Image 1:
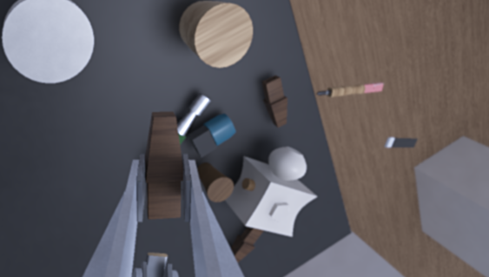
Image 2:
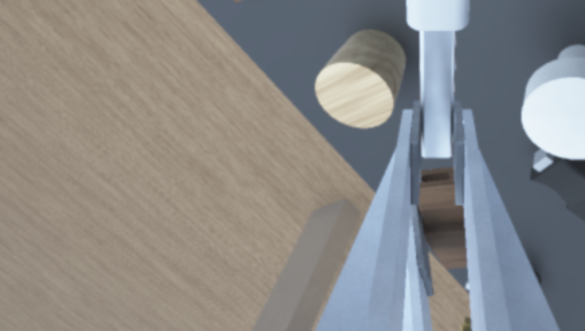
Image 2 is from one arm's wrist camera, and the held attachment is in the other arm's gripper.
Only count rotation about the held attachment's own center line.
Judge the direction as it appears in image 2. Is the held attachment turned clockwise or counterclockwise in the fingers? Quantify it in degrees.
clockwise, 7°
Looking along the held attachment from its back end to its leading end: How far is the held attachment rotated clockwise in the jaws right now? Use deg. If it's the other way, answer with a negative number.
-7
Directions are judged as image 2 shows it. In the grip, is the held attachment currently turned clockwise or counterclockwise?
clockwise
